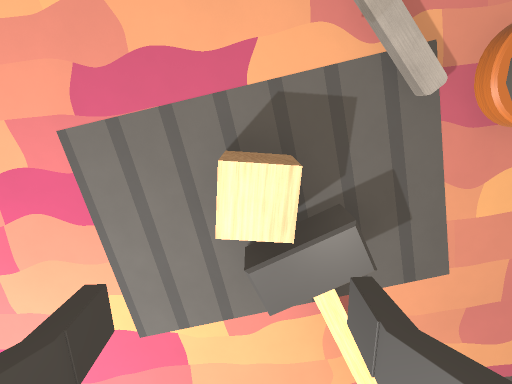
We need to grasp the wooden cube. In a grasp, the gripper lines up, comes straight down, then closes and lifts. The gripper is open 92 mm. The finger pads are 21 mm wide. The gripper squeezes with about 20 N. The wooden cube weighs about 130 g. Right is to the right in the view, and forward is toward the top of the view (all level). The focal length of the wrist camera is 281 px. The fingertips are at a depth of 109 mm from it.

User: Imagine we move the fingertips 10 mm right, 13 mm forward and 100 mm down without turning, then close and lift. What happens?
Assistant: The fingers miss it, and close on air.

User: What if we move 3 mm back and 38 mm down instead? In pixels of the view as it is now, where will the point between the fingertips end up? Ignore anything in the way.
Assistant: (235, 262)

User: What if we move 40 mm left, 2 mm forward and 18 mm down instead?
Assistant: (142, 276)

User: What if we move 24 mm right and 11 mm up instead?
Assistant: (295, 324)

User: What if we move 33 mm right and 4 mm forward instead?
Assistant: (316, 294)

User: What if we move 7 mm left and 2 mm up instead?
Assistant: (212, 308)

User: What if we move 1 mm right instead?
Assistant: (233, 304)

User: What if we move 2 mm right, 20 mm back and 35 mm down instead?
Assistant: (240, 294)
